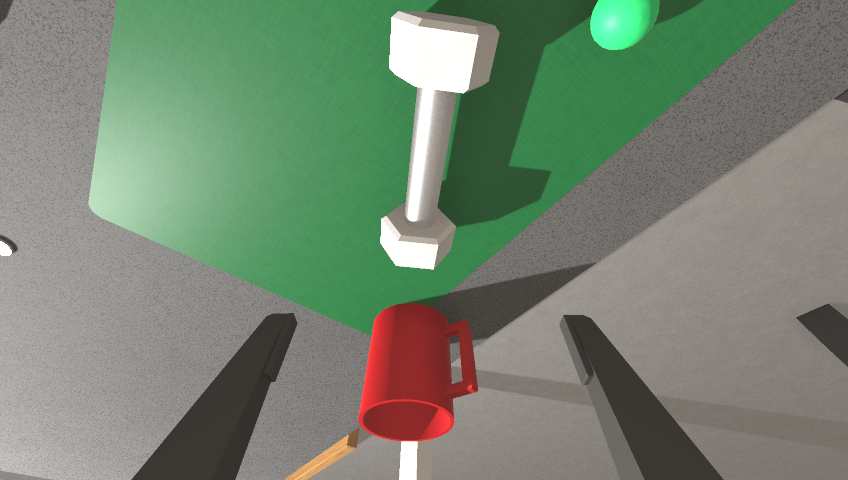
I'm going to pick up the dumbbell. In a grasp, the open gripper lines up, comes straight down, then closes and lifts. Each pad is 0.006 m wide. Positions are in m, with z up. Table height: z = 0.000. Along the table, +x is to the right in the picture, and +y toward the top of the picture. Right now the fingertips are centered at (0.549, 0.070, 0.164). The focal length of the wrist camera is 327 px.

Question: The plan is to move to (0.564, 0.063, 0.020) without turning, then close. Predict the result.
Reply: It's held firmly, and lifts cleanly.

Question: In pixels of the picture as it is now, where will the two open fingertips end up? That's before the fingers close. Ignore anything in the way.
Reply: (386, 157) and (514, 157)

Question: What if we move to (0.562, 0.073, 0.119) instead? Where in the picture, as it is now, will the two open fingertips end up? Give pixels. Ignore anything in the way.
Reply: (357, 230) and (559, 231)

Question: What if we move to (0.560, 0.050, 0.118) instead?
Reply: (358, 267) and (541, 268)

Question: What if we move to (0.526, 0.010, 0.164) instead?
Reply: (278, 401) and (475, 403)
